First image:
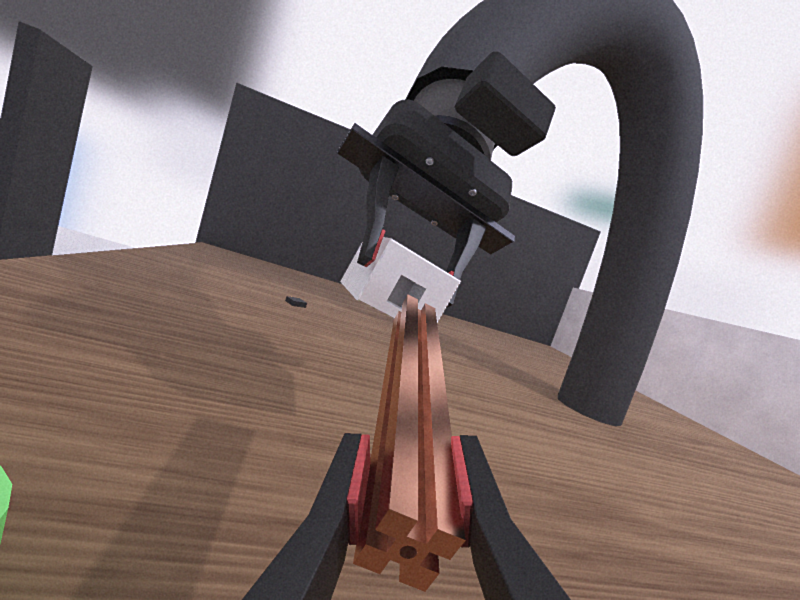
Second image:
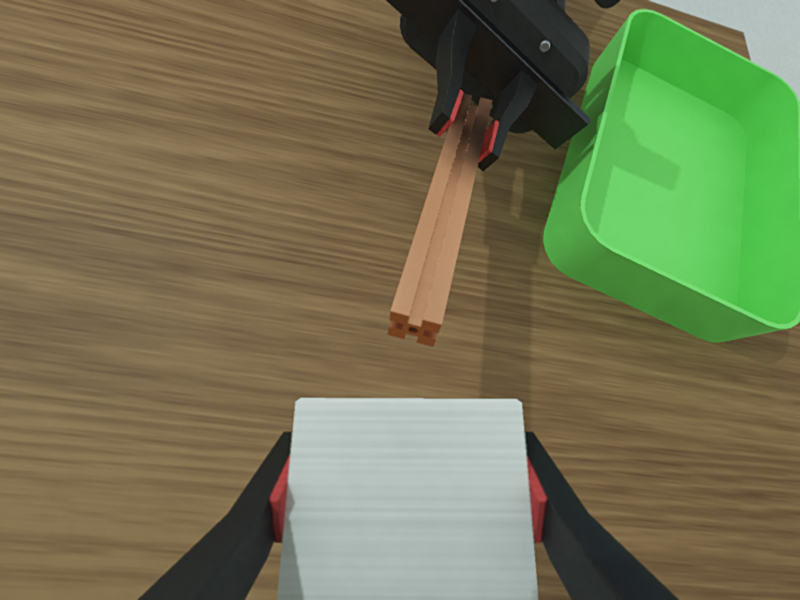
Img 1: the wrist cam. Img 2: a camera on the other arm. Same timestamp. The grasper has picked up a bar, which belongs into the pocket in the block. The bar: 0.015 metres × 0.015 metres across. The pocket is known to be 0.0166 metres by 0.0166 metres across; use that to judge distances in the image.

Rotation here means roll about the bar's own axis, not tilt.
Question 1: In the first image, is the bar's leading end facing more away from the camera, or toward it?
away
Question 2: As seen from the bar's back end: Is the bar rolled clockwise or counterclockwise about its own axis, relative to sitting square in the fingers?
clockwise
